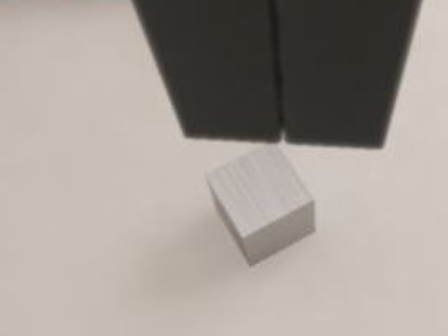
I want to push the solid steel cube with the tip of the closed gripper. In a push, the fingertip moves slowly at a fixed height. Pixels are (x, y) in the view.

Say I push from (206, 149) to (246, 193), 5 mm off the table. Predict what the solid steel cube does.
It slides along with almost no turn.
